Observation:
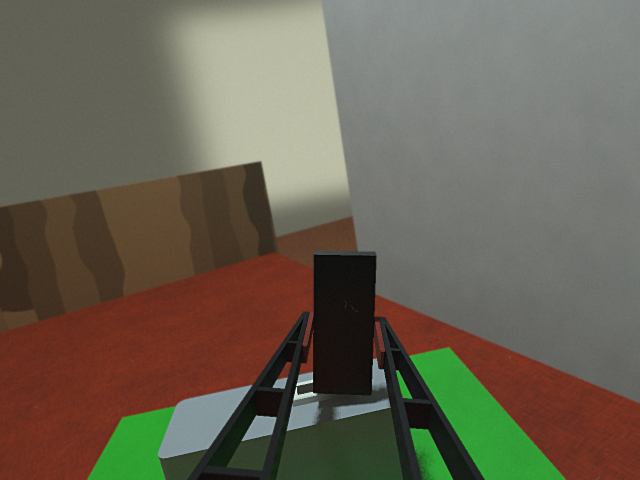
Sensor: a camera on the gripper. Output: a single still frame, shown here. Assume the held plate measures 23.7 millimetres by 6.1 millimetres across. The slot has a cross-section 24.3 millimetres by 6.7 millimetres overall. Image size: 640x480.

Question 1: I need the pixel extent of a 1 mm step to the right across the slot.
2.3

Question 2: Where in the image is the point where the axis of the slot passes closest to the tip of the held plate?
(323, 380)

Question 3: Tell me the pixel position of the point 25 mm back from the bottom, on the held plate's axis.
(343, 333)

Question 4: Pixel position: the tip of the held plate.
(342, 390)

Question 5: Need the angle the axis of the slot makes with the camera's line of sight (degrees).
57

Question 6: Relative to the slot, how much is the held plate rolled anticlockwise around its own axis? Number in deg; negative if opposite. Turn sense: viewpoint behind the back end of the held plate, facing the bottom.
-10

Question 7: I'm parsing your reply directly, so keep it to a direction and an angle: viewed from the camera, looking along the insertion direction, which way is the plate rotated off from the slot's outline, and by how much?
clockwise 10°

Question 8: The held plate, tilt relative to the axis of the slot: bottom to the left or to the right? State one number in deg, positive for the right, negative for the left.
-10

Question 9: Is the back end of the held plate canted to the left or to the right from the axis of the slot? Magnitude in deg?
10° right

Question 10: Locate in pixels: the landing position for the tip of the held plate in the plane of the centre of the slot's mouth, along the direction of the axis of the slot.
(343, 394)

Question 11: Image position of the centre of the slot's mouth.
(324, 384)

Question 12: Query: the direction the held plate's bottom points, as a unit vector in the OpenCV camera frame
[-0.01, 0.98, 0.20]

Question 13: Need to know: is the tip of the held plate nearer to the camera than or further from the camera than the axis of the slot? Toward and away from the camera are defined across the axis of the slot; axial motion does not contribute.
nearer

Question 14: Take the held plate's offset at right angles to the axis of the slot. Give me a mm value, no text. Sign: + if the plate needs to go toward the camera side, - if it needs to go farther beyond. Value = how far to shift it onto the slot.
-10
